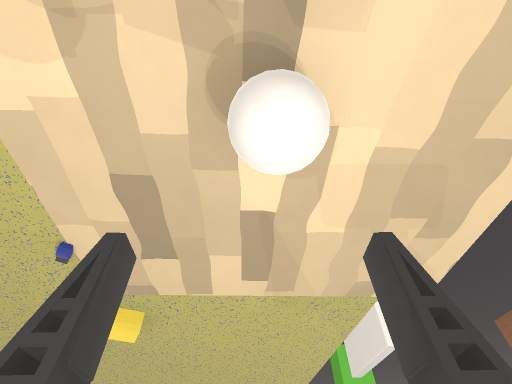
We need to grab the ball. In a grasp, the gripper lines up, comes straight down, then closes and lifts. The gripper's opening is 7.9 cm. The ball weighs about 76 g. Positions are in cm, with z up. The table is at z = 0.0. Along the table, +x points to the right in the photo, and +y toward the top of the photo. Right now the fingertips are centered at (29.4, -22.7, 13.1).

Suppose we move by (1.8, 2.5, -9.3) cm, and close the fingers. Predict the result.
It slips out as the fingers close.

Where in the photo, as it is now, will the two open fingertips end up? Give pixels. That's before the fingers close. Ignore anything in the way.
(209, 70) and (360, 71)

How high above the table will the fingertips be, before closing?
3.8 cm

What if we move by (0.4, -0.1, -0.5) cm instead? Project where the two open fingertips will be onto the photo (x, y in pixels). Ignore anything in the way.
(149, 234) and (373, 234)

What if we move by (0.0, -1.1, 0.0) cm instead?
(140, 263) and (359, 263)
